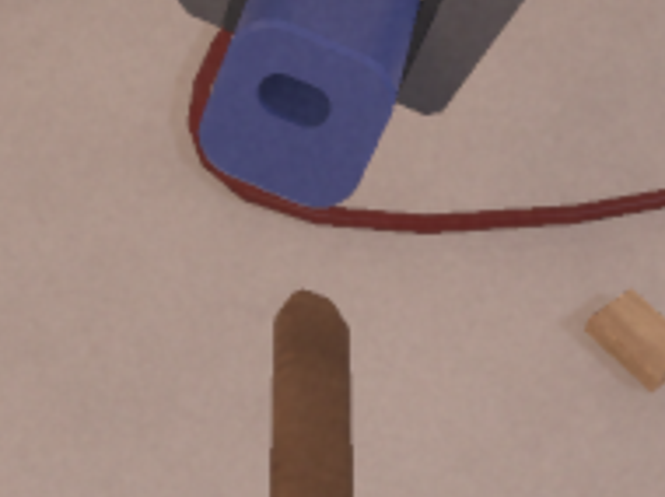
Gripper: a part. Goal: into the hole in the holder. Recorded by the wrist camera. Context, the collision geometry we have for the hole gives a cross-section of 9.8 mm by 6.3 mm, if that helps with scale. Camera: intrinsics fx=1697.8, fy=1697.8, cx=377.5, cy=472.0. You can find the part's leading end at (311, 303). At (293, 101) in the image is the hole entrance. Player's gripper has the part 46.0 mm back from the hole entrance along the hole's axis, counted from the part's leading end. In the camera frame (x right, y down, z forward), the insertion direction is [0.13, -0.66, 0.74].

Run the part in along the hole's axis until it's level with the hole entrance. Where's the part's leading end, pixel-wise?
(368, 90)
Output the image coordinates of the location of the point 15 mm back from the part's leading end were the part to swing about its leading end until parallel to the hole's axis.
(288, 391)
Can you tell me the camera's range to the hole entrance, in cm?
22.3 cm
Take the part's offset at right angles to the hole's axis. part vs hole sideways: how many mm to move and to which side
8.7 mm, left
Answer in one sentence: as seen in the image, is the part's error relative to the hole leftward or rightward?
Its error is rightward.
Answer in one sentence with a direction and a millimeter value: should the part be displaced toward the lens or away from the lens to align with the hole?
It should be displaced 4.6 mm away from the lens.
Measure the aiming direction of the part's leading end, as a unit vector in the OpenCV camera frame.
[-0.03, -0.71, 0.70]
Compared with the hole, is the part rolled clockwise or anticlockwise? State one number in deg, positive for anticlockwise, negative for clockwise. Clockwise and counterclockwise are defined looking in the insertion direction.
-4
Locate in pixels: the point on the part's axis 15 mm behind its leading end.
(311, 398)
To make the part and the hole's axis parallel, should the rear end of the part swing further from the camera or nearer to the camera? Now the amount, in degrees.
1° nearer
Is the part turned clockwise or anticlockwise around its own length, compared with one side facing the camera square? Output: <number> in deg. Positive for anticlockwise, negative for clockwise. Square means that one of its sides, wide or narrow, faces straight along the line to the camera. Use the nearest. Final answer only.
-24
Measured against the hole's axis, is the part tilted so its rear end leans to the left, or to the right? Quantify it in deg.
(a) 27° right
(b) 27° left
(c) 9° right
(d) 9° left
c
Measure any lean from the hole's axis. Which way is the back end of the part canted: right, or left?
It's canted right.
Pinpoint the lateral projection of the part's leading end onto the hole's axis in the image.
(224, 312)
